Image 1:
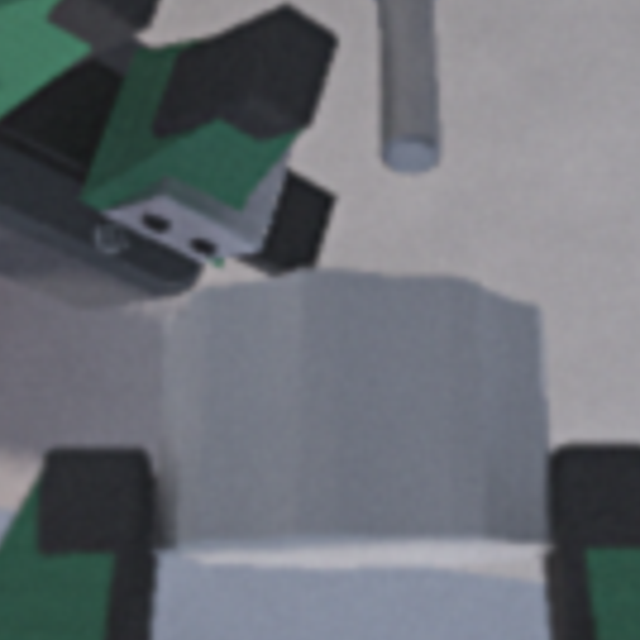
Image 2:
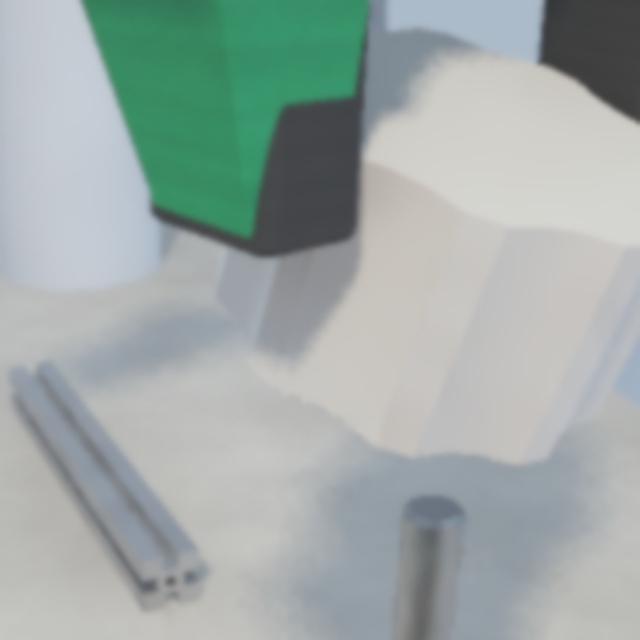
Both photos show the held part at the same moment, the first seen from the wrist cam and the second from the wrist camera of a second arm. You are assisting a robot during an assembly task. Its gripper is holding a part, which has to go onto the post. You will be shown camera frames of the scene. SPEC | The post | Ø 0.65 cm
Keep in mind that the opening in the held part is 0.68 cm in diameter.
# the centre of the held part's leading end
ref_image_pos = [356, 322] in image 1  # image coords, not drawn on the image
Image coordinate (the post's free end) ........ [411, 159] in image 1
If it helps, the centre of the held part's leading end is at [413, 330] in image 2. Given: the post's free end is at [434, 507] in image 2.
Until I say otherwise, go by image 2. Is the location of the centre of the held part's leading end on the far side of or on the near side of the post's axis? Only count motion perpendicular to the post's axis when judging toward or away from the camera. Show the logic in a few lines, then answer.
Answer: Image 2: leading end at [413, 330], post at [434, 507]
Image 1: leading end at [356, 322], post at [411, 159]
Let g be the gap along the axis, d the offset away from image 2's camera, and s the offset to the right in image 2
s ≈ -3.5 mm
In image 2 it looks 15.5 mm out along the axis: 0.88 g + 0.48 d + 0.01 s = 15.5
In image 1 it looks -5.8 mm across the axis (right is positive): 0.8 d + 0.59 s = -5.8
Solving: g = 20.2 mm, d = -4.7 mm
So: Near side
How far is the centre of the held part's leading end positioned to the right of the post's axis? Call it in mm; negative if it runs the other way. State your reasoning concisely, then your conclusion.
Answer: Leading end at [413, 330], post at [434, 507]
Gap along the axis ≈ 20.3 mm
Pushed straight on, it lands at [397, 527]
Its miss has a component of 35.4 px left
Scale that way ≈ 10.15 px/mm
Offset = 35.4 / 10.15 = 3.5 mm
So: -3.5
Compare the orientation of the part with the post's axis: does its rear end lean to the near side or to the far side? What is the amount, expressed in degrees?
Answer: Near side, 13 degrees
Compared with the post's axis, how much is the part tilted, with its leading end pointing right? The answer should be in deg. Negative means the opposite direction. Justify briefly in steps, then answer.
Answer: Leading end at [413, 330]
20 mm back along its center line: [486, 136]
If it were straight, that would be at [428, 109]
The difference has a component of 59.7 px right
At about 12.26 px/mm, that's 59.7 / 12.26 = 4.9 mm
Its rear end leans asin(4.9 / 20) = 14° that way, so its leading end points left
So: -14
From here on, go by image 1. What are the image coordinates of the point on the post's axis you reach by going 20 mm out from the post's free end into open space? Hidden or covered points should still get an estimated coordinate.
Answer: [417, 317]
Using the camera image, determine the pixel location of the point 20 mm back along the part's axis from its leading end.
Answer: [355, 535]
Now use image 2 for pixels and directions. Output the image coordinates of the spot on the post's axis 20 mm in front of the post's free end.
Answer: [452, 319]
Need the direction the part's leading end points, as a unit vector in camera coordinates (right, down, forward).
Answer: [-0.25, 0.68, 0.69]
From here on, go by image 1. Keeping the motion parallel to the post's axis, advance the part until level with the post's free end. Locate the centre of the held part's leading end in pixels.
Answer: [356, 161]
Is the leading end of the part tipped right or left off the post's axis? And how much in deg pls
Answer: Right, 1 degree
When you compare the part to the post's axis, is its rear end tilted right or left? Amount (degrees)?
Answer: Left, 1 degree
